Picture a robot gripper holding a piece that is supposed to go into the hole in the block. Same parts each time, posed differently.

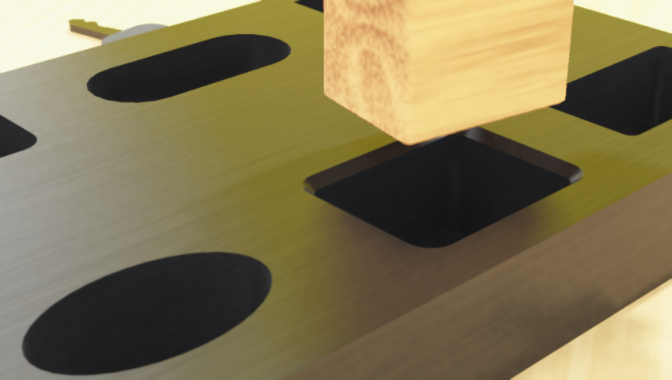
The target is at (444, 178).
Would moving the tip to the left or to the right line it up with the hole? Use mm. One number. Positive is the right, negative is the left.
+0.7

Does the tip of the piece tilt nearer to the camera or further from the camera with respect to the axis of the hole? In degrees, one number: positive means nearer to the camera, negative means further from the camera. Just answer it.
0

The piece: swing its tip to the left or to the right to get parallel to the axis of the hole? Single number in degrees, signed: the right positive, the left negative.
0
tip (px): (443, 99)

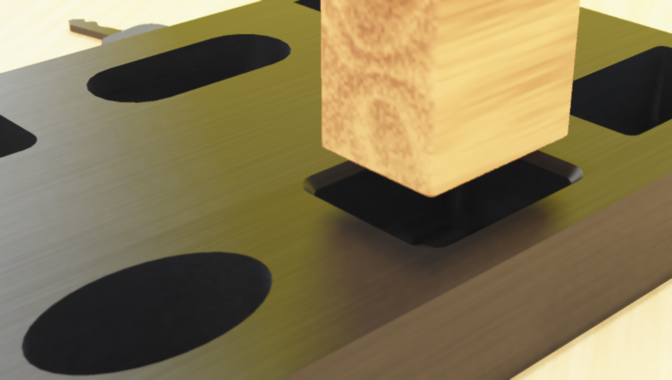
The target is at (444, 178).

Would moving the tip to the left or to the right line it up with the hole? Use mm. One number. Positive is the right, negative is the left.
0.0

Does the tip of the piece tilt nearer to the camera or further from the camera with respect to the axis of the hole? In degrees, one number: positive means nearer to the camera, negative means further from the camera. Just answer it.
0

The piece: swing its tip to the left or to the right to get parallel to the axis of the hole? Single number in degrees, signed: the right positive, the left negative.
0
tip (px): (445, 142)

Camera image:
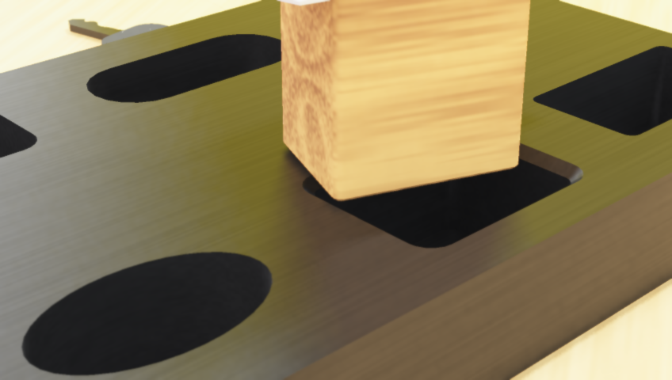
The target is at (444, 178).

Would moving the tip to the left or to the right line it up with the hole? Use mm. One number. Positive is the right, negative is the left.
+8.4

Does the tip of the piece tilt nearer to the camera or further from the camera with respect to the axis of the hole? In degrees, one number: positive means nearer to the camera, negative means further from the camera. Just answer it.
0

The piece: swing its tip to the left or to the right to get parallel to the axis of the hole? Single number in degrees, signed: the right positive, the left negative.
0
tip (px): (398, 155)

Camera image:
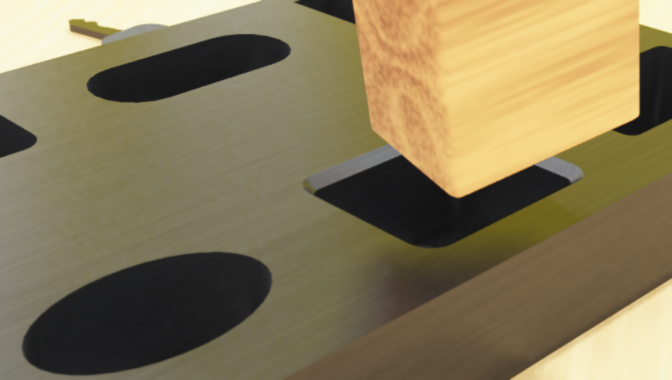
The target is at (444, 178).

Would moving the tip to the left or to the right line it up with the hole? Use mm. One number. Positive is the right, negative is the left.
-9.4

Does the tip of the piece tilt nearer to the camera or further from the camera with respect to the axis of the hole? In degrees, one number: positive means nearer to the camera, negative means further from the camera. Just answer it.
-9

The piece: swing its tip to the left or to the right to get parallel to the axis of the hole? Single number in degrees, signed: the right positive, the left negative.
-7
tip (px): (502, 123)

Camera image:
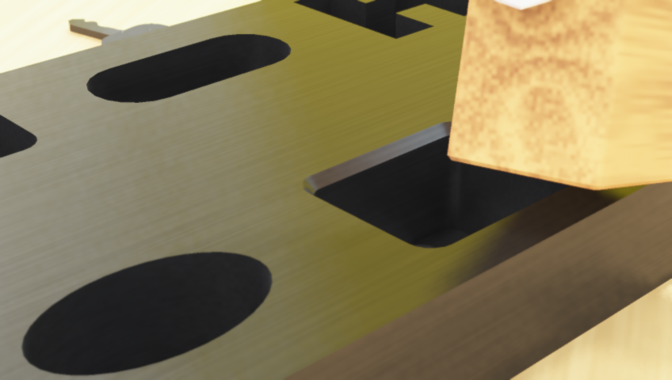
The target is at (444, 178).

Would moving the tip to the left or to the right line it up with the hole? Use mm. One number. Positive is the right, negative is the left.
-21.0

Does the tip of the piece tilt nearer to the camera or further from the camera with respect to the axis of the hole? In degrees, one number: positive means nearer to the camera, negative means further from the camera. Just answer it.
+19

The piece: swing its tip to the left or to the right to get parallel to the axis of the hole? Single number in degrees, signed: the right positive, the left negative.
+4
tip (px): (569, 170)

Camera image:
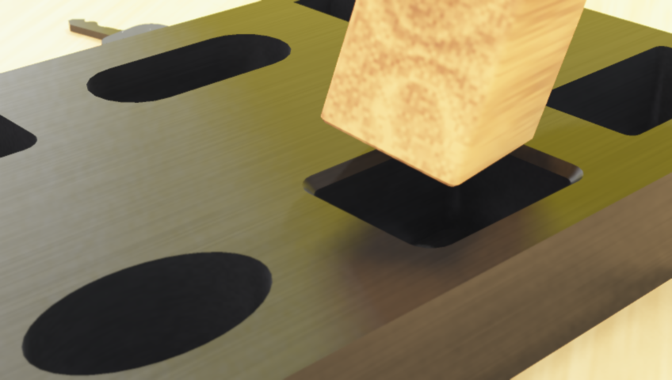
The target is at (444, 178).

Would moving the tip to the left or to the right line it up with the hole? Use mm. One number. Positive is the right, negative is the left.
+2.8

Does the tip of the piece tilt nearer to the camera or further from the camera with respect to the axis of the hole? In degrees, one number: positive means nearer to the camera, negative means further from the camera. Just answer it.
+2

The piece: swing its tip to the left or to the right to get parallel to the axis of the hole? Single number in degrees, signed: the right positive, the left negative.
+16
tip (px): (430, 130)

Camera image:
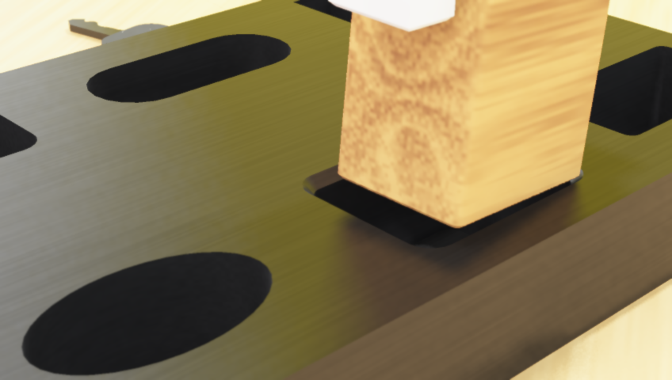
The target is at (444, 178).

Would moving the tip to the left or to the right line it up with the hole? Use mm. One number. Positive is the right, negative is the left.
-2.9

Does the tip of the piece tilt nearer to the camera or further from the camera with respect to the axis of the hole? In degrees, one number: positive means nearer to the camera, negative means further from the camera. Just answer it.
+4

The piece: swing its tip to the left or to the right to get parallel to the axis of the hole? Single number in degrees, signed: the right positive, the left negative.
+4
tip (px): (460, 176)

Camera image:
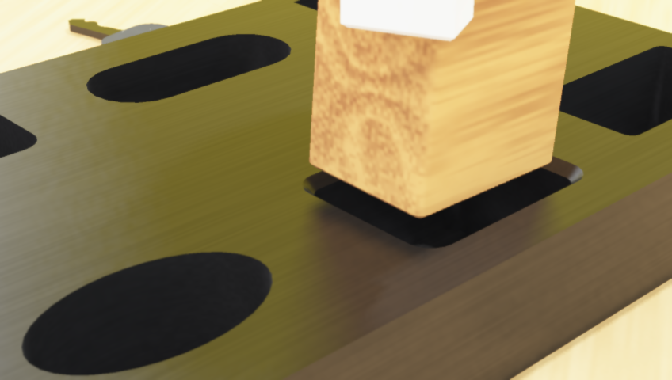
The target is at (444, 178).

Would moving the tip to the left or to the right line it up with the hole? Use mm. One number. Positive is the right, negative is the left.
+2.3

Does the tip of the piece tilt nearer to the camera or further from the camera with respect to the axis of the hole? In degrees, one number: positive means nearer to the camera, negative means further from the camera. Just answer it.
+1

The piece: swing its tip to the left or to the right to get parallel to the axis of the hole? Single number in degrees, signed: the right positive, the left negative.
+3
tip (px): (431, 164)
